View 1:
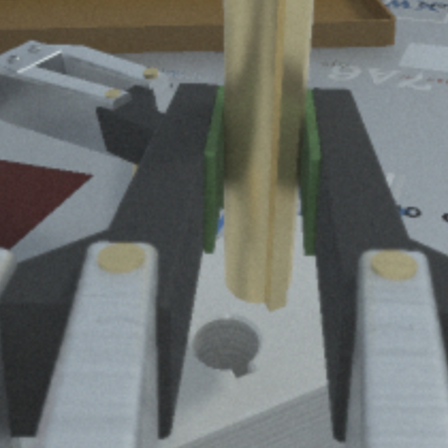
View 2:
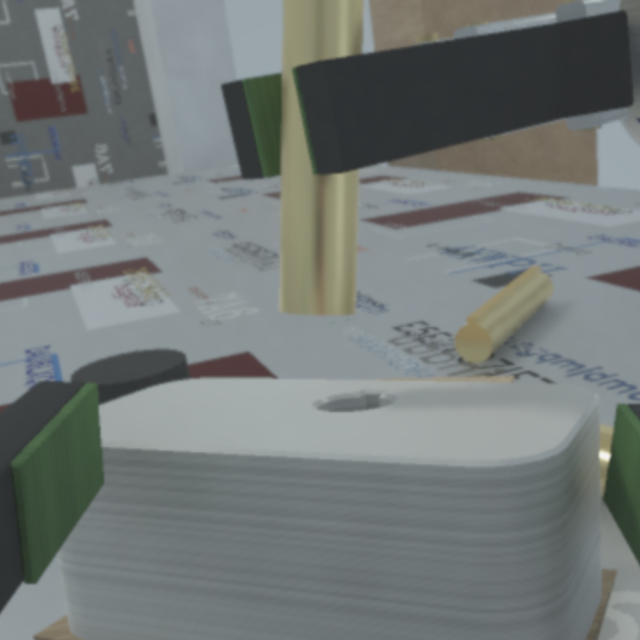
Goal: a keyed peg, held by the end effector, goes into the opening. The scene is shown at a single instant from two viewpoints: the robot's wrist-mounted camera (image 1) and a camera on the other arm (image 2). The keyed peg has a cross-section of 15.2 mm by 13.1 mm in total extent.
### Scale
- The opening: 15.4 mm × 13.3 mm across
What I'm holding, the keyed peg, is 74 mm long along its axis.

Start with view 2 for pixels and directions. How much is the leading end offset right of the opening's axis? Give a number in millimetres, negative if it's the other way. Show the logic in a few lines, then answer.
Leading end at (317, 312), opening at (354, 401)
Gap along the axis ≈ 15.4 mm
Pushed straight in, it lands at (325, 399)
Its miss has a component of 28.8 px left
Scale that way ≈ 5.75 px/mm
Offset = 28.8 / 5.75 = 5.0 mm
=> -5.0

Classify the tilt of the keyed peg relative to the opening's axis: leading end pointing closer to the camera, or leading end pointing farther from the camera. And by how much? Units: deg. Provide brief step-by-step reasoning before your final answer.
If it were straight, the keyed peg would be seen about 83° from end-on
It's seen about 86° from end-on
Its rear end leans 86 - 83 = 3° farther from the camera, so its leading end points closer to the camera
=> closer, 3°

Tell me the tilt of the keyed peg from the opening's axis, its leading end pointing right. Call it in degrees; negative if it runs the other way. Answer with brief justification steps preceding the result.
Leading end at (317, 312)
30 mm back along its center line: (321, 130)
If it were straight, that would be at (301, 129)
The difference has a component of 19.9 px right
At about 6.11 px/mm, that's 19.9 / 6.11 = 3.3 mm
Its rear end leans asin(3.3 / 30) = 6° that way, so its leading end points left
=> -6

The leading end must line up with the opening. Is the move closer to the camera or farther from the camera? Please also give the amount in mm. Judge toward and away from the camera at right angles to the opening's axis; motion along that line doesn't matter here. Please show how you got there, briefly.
View 2: leading end at (317, 312), opening at (354, 401)
View 1: leading end at (258, 276), opening at (226, 340)
Let g be the gap along the axis, d the offset away from view 2's camera, and s the offset to the right in view 2
s ≈ -5.0 mm
In view 2 it looks 15.7 mm out along the axis: 0.97 g + 0.22 d = 15.7
In view 1 it looks 5.7 mm across the axis (right is positive): 0.8 d - 0.6 s = 5.7
Solving: g = 15.4 mm, d = 3.4 mm
=> closer, 3.4 mm
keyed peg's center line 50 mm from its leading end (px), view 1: (266, 57)
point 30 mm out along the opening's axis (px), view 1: (230, 221)
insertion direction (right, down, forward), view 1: [-0.08, 0.87, 0.49]
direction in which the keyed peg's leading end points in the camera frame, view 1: [-0.06, 0.80, 0.59]
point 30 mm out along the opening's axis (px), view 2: (340, 224)
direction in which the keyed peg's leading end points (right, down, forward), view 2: [-0.04, 0.98, 0.19]
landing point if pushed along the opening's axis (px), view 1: (254, 333)

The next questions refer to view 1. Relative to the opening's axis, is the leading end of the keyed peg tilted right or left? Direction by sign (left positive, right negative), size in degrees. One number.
-1

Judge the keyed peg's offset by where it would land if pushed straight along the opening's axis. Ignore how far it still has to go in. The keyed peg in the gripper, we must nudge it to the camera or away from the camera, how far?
To the camera, 2.1 mm.

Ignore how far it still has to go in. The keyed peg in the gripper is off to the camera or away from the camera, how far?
Away from the camera, 2.1 mm.
